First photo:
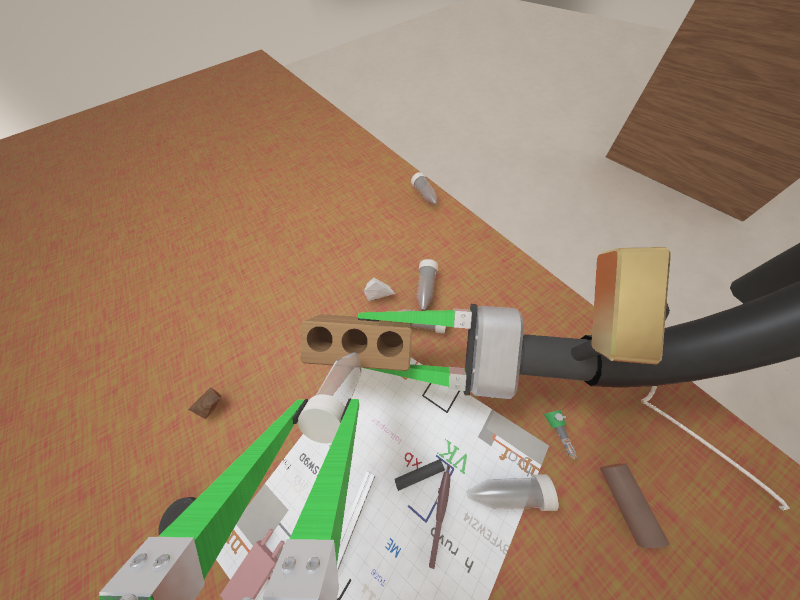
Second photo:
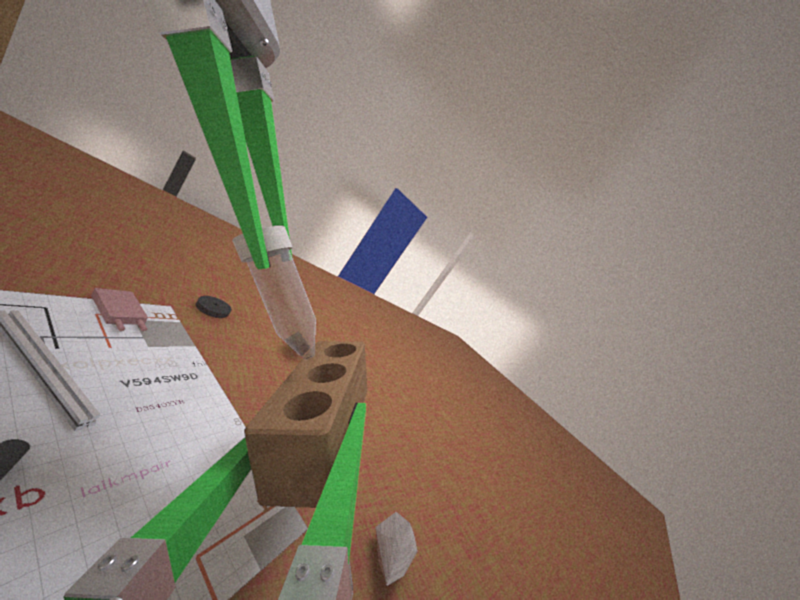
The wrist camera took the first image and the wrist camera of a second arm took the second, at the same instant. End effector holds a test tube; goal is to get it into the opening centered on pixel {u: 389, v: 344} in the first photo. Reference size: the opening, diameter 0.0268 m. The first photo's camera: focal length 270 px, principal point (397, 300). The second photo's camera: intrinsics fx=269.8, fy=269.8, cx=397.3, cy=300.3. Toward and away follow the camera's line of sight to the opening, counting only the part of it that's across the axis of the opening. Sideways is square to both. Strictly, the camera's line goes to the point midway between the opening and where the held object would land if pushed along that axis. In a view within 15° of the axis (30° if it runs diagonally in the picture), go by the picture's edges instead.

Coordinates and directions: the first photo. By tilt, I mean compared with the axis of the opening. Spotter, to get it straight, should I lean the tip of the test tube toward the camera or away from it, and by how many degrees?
Away from the camera, 17°
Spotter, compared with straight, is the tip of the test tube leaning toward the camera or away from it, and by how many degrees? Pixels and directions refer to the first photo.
Toward the camera, 17°
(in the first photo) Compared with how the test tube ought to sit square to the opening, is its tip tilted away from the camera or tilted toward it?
Toward it
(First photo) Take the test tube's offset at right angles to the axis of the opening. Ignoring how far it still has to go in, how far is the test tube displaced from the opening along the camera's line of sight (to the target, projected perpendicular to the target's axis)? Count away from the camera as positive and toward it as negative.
+22.6 mm
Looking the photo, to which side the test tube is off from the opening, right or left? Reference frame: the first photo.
Left
